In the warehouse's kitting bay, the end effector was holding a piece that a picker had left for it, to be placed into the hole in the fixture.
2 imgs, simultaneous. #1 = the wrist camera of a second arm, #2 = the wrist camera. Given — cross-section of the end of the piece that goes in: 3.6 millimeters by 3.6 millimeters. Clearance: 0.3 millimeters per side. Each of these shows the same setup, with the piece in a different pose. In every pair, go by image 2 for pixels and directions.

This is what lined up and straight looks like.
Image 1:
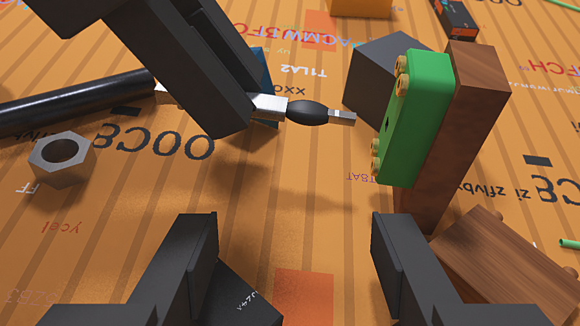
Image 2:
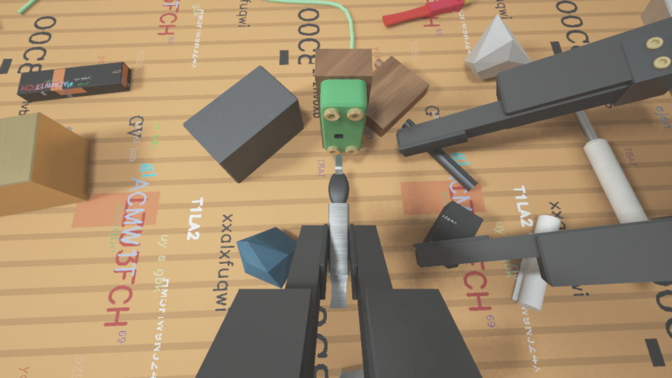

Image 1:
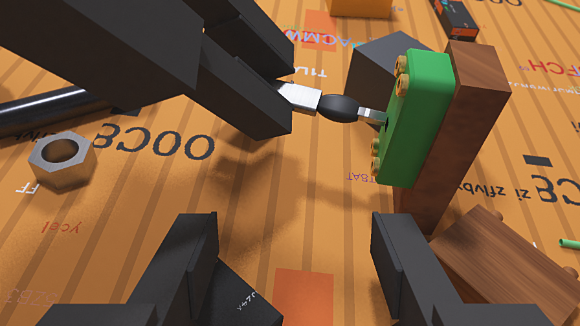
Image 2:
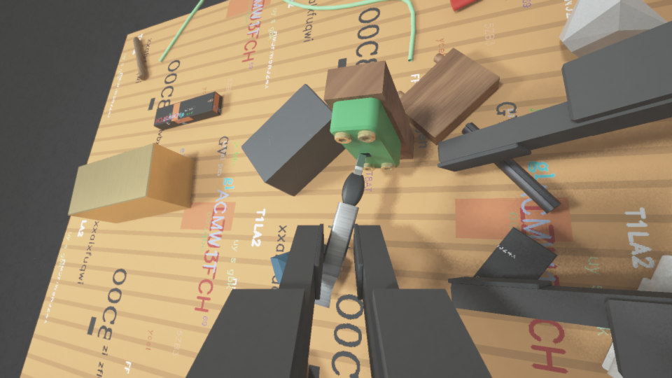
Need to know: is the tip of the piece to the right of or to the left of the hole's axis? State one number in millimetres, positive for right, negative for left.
-1.5
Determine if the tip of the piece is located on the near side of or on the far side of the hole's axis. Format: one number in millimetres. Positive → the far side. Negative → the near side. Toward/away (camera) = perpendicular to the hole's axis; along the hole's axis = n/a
-0.4
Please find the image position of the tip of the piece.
x=362, y=155
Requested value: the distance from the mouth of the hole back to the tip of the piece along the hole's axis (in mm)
0.6

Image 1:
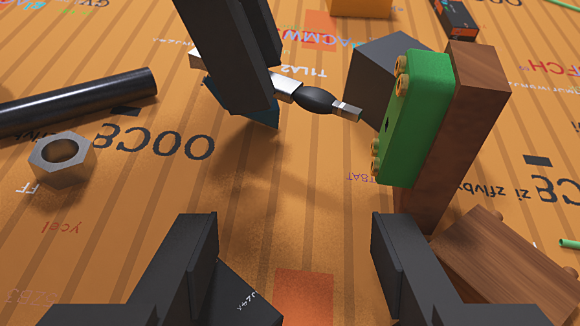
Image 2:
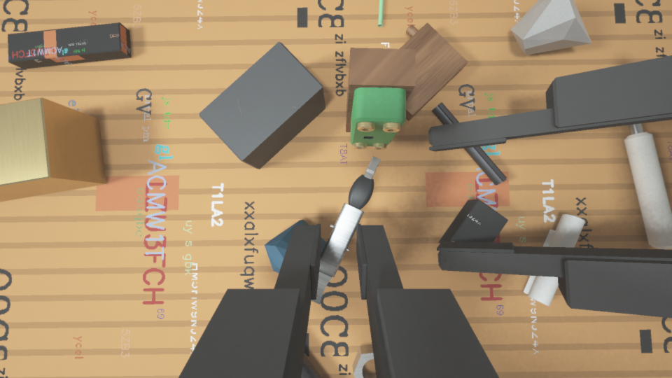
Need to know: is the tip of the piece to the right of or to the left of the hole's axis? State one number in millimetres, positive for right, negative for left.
+3.7
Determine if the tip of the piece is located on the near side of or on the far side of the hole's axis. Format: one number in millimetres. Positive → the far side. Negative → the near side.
-4.1
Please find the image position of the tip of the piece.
x=376, y=158
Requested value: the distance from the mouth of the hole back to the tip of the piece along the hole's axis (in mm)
10.0

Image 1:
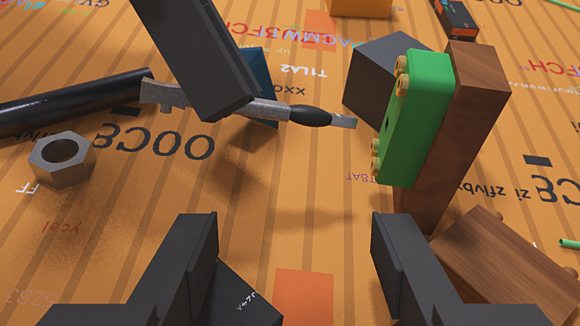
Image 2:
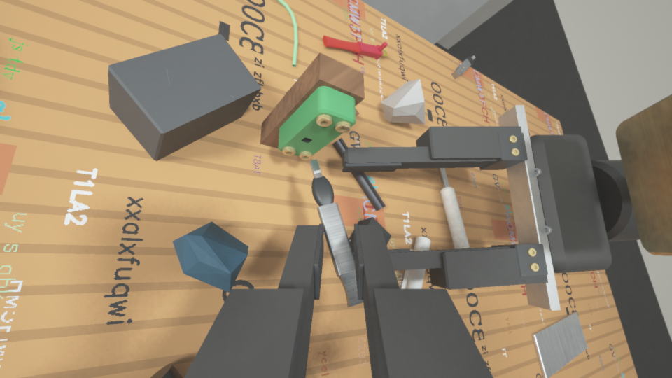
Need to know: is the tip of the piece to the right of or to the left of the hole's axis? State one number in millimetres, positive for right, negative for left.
+3.4
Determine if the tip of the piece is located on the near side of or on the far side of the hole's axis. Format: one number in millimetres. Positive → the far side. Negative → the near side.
+0.4
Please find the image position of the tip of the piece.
x=313, y=161
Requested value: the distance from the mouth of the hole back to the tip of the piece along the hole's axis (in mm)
11.0

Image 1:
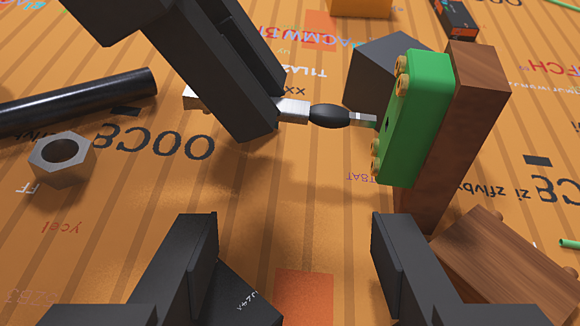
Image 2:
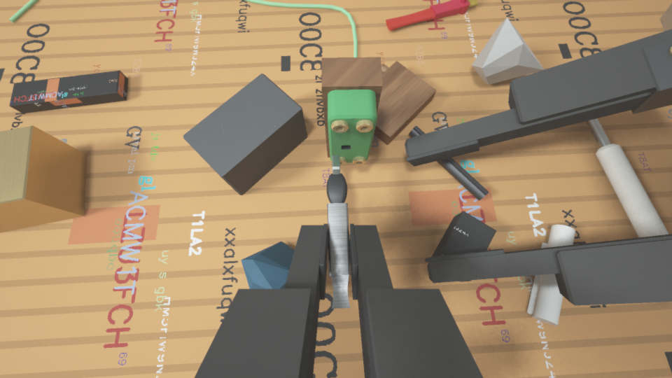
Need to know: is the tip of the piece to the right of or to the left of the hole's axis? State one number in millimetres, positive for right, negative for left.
-4.8
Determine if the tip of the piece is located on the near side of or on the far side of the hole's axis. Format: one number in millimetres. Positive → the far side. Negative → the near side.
+3.5
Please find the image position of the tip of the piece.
x=335, y=156
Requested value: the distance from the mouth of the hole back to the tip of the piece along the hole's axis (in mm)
3.0
